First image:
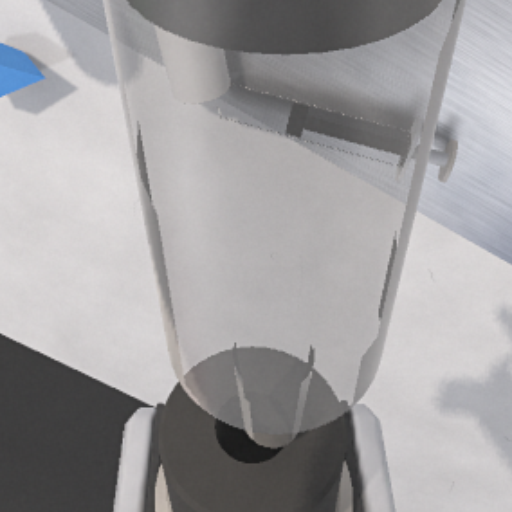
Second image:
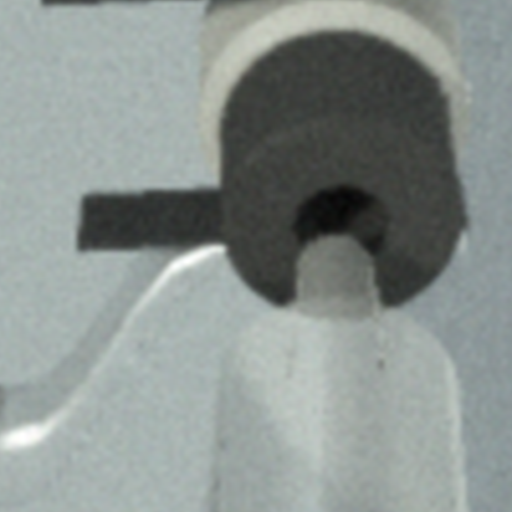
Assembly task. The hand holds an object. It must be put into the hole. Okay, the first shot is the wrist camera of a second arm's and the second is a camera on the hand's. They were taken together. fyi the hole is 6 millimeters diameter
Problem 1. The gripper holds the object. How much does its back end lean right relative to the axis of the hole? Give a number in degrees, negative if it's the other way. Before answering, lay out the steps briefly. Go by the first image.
Tip at (272, 419)
30 mm back along its center line: (278, 120)
If it were straight, that would be at (279, 105)
The difference has a component of 0.8 px left
At about 21.48 px/mm, that's 0.8 / 21.48 = 0.0 mm
Its back end leans asin(0.0 / 30) = 0° that way
So: 0

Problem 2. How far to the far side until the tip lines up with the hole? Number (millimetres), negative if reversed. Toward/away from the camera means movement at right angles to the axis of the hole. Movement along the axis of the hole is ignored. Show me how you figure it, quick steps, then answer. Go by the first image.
The first image: tip at (272, 419), hole at (252, 425)
The second image: tip at (336, 265), hole at (341, 226)
Let g be the gap along the axis, d the offset away from the first image's camera, and s the offset to the right in the first image
s ≈ 1.6 mm
In the first image it looks 0.5 mm out along the axis: 0.45 g + 0.89 d - 0.03 s = 0.5
In the second image it looks 2.3 mm out along the axis: 0.56 g + 0.05 d + 0.83 s = 2.3
Solving: g = 1.8 mm, d = -0.3 mm
So: 0.3

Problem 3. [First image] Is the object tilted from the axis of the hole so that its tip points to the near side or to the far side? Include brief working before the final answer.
If it were straight, the object would be seen about 27° from end-on
It's seen about 25° from end-on
Its back end leans 27 - 25 = 2° to the near side, so its tip points to the far side
So: Far side
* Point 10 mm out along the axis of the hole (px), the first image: (251, 356)
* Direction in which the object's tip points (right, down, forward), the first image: [0.02, 0.73, 0.69]
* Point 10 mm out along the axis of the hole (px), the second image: (348, 325)
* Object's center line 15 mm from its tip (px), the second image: (336, 423)
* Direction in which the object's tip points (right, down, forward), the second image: [0.01, -0.68, 0.73]
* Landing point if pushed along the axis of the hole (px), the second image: (335, 247)
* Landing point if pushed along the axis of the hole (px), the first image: (271, 430)
